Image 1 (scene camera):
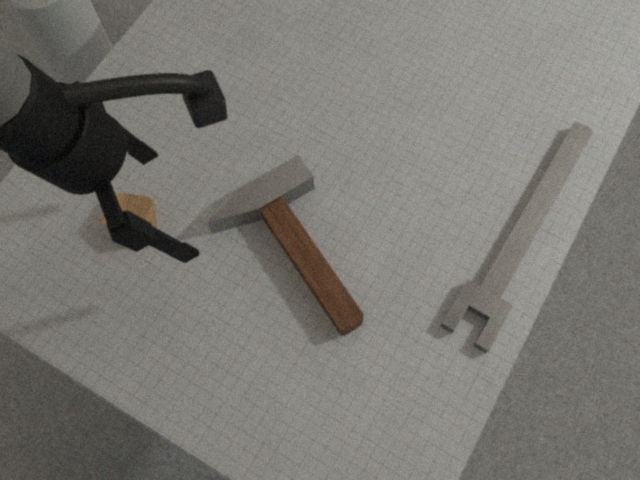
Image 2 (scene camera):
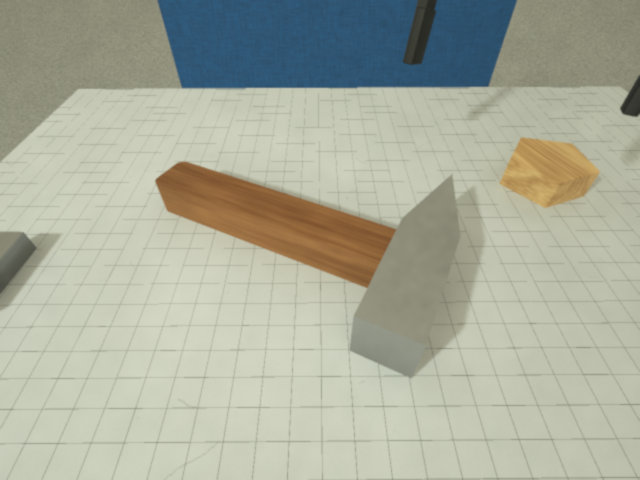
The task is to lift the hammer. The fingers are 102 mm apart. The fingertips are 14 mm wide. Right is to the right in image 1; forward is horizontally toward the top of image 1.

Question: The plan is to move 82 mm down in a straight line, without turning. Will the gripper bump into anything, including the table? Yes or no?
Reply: Yes
